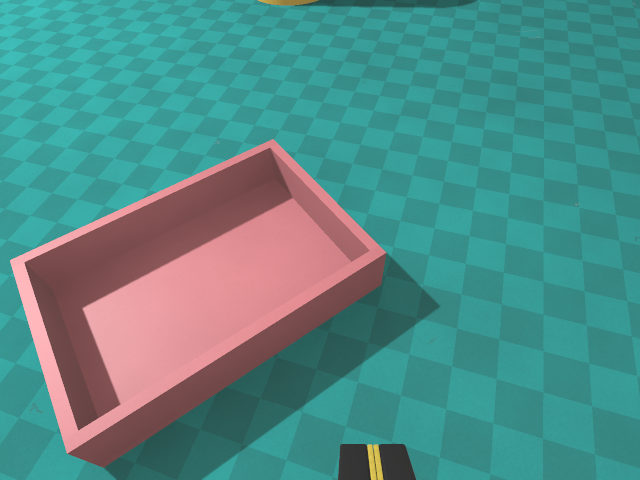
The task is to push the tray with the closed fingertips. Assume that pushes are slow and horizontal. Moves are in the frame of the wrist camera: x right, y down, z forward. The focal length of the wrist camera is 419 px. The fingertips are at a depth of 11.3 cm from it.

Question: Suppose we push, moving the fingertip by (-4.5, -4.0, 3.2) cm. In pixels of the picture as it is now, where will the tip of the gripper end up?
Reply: (231, 309)

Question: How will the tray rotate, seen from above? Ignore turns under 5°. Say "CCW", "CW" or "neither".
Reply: neither

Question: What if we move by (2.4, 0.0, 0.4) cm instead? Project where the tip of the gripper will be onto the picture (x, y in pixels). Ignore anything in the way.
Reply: (457, 470)
